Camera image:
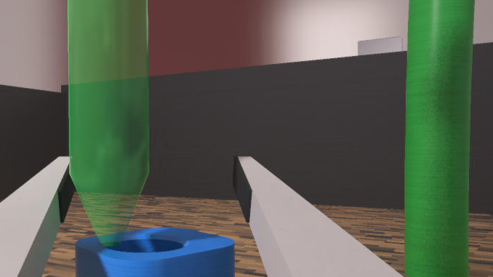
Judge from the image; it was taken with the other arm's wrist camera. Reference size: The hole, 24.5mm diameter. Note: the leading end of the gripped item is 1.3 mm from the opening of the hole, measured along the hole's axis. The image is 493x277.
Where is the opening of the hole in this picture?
(145, 242)

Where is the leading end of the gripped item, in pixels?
(110, 243)

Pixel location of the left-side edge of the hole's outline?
(106, 243)

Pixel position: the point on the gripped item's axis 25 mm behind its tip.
(109, 159)

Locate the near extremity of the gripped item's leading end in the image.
(110, 246)

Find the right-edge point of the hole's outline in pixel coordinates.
(184, 241)

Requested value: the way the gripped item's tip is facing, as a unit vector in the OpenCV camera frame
[0.01, 1.00, 0.01]

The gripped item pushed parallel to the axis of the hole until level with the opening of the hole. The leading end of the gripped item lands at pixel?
(110, 248)

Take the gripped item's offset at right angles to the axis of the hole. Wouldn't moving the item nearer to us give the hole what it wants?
No

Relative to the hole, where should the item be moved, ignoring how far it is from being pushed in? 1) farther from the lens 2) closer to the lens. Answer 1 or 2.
1

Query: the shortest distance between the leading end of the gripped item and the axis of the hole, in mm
12.6 mm
